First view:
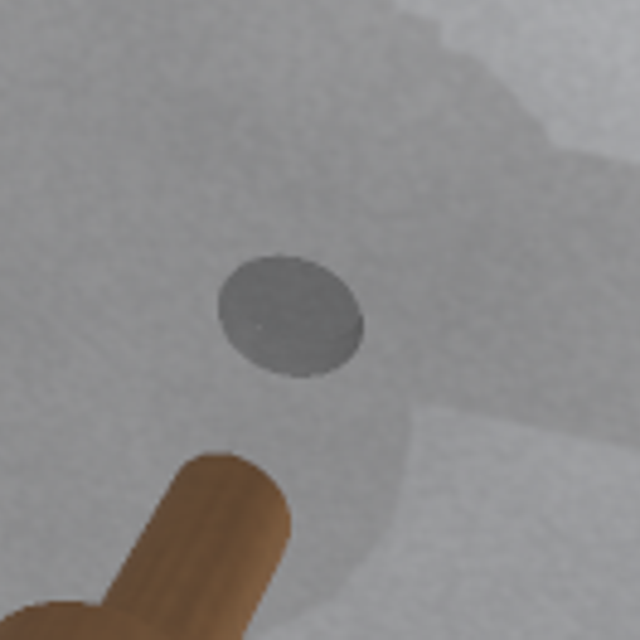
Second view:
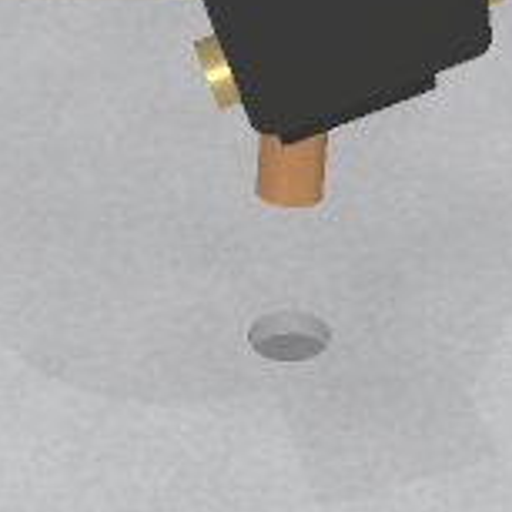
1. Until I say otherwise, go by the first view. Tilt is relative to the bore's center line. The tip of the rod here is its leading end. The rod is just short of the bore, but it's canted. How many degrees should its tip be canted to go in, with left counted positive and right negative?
+10°
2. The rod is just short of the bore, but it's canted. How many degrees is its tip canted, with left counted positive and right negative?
-10°
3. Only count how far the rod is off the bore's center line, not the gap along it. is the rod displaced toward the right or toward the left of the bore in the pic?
toward the left
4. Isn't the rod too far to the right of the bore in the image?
No
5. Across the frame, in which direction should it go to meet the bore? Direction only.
right
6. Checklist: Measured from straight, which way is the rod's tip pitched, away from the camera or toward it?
The tip is pitched 9° away from the camera.
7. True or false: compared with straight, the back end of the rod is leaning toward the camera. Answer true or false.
true
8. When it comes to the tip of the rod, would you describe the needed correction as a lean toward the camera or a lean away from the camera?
Toward
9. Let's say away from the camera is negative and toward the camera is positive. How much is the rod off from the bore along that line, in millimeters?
+0.6 mm
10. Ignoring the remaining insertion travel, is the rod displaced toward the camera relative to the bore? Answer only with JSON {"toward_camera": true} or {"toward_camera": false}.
{"toward_camera": true}
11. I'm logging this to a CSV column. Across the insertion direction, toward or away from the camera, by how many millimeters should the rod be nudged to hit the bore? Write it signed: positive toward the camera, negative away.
-0.6
